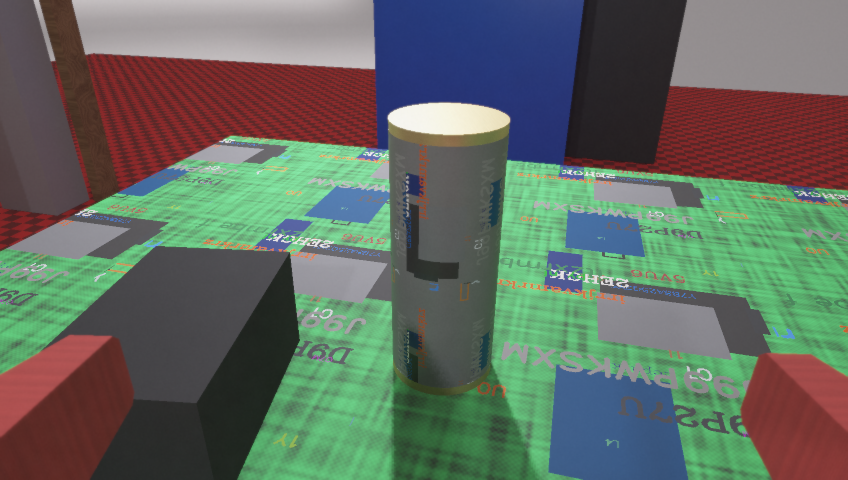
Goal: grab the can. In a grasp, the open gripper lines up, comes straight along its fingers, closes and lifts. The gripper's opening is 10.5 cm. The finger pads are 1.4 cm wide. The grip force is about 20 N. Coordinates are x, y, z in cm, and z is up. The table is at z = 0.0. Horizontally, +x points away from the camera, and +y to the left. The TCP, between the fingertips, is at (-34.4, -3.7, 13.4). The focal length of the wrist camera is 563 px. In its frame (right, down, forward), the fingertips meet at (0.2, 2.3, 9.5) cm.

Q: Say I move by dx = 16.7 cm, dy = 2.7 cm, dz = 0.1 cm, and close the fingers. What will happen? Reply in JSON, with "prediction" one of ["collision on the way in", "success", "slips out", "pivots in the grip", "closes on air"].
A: {"prediction": "collision on the way in"}

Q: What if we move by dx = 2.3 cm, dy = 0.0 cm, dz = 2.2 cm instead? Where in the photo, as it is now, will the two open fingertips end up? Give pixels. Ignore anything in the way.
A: (157, 193) and (716, 204)

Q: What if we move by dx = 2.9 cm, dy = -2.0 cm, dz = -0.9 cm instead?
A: (288, 315) and (761, 326)
